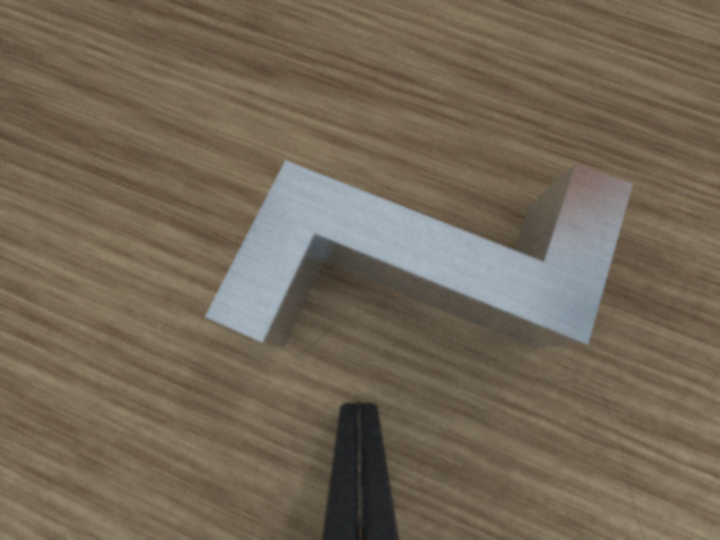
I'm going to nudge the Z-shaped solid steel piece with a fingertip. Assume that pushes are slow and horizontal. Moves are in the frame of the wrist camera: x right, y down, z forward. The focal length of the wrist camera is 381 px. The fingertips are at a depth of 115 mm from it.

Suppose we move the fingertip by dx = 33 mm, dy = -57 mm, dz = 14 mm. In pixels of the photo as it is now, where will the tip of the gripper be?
(457, 224)

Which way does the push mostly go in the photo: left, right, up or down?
up

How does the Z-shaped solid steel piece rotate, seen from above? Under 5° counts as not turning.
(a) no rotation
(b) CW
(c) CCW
c
